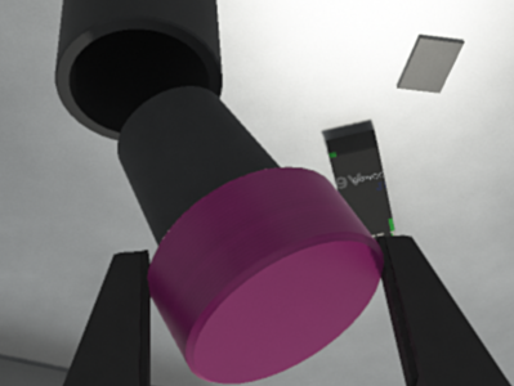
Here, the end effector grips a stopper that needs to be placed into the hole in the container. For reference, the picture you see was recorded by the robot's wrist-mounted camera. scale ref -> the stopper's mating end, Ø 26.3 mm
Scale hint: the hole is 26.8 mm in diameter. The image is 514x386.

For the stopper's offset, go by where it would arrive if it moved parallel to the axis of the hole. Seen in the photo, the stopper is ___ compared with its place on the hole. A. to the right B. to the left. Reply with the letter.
A
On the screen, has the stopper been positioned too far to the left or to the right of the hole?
It has been positioned too far to the right.
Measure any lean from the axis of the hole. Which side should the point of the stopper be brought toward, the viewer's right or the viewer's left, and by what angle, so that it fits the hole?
The viewer's right, 23.5°
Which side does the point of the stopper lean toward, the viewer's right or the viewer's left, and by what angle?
The viewer's left, 23.5°
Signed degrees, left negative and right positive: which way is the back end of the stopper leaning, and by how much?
+23.5°
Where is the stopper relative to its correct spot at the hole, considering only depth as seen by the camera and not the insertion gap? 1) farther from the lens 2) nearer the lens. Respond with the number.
1
